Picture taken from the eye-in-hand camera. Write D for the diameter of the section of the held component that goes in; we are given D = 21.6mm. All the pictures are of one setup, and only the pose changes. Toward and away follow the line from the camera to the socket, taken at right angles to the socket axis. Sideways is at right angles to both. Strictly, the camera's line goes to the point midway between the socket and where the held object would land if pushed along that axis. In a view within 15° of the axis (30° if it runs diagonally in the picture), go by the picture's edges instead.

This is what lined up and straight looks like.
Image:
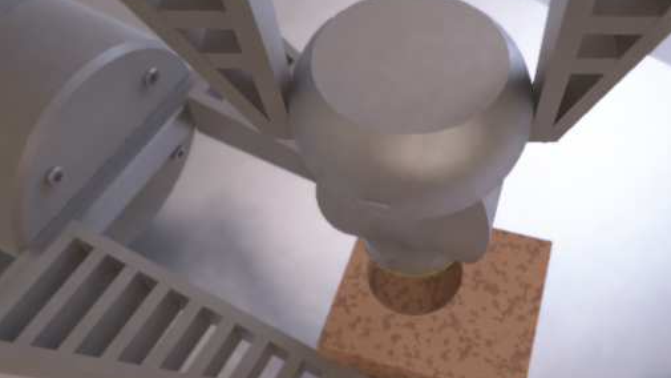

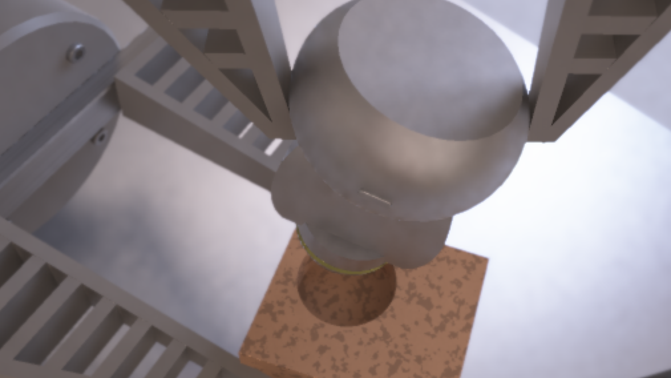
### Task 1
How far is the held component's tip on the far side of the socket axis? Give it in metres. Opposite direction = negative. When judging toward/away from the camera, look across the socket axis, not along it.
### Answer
0.0039
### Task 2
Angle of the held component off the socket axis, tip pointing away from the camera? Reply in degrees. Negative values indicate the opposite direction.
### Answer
0

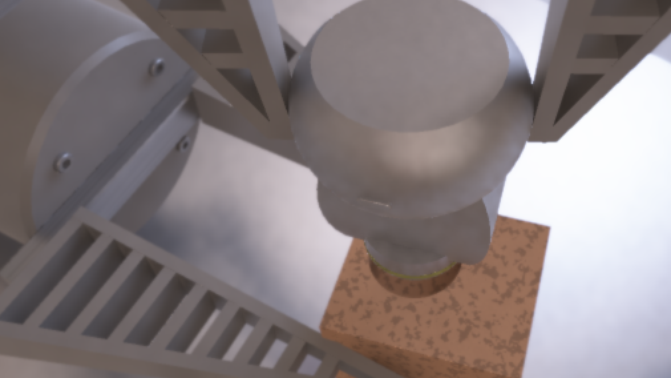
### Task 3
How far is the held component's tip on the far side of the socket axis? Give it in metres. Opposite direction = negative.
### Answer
-0.0050
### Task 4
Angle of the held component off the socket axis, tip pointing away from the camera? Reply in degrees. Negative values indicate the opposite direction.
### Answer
0

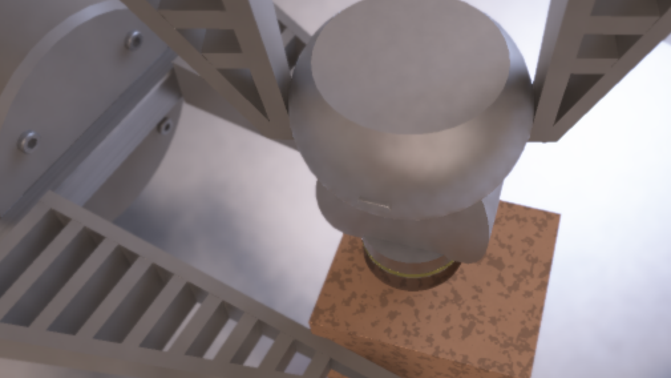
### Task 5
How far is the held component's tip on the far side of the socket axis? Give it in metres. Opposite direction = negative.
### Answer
-0.0001
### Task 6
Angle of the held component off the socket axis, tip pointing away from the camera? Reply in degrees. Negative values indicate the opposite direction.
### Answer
0

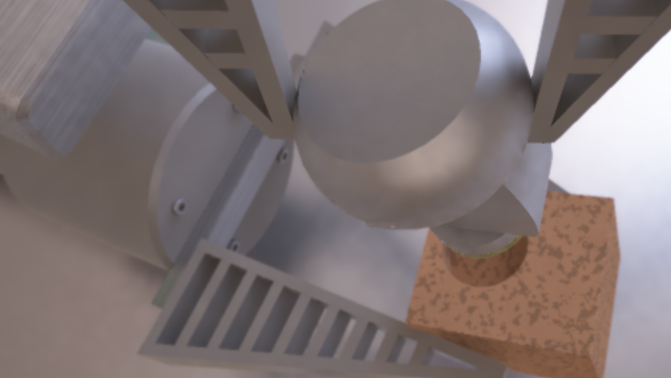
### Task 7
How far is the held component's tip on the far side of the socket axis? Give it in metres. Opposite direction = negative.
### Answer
-0.0061
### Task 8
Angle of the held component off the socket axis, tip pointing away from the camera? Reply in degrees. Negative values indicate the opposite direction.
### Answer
-2

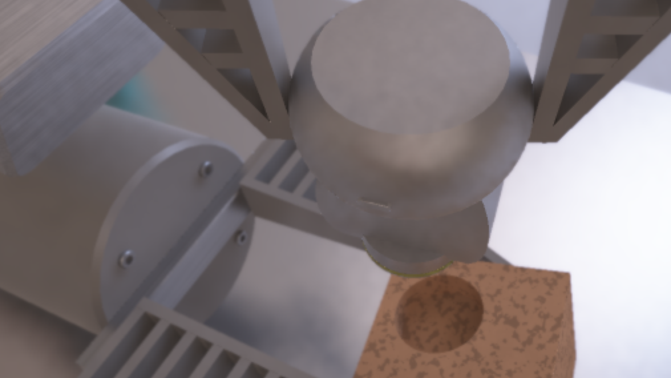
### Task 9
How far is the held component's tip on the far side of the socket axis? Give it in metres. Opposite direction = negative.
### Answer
0.0001
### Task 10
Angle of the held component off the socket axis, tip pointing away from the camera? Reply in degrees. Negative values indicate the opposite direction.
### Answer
12

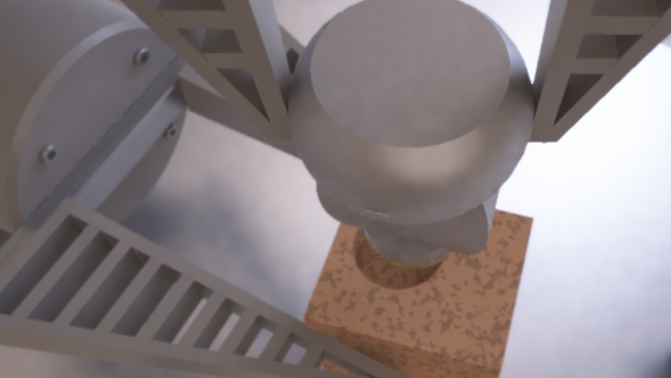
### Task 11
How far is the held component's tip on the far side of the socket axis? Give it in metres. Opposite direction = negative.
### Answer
-0.0038
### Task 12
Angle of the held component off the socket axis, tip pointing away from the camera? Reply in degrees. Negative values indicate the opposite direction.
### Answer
2

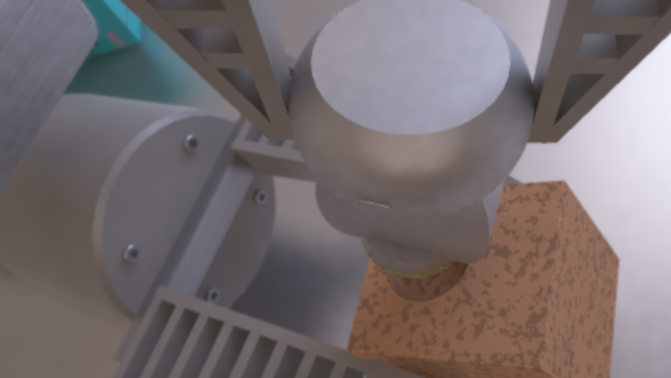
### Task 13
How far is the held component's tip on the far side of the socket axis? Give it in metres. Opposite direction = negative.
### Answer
0.0001
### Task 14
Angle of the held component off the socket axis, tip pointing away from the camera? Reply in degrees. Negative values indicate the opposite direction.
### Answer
19
